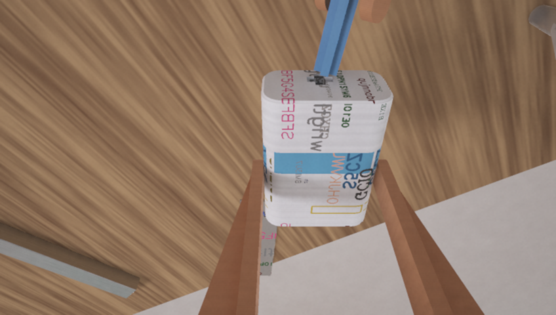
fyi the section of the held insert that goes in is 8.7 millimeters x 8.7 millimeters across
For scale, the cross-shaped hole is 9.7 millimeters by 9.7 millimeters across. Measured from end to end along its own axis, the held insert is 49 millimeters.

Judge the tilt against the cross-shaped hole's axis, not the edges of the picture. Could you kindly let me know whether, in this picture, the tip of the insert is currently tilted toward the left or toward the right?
The tip is tilted toward the left.
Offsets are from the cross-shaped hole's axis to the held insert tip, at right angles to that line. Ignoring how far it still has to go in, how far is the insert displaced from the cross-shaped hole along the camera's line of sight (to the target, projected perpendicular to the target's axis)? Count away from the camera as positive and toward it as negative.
+1.7 mm
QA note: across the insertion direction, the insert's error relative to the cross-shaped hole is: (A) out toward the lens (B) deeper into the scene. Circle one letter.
B
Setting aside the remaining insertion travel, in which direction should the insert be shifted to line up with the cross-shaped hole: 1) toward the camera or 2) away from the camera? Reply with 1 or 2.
1
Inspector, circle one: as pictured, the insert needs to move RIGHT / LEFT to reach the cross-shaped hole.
Left
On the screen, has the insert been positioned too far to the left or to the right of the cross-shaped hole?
It has been positioned too far to the right.
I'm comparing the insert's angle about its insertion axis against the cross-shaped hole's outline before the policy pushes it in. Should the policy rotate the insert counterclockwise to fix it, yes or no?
Yes.
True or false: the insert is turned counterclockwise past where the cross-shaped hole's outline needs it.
False
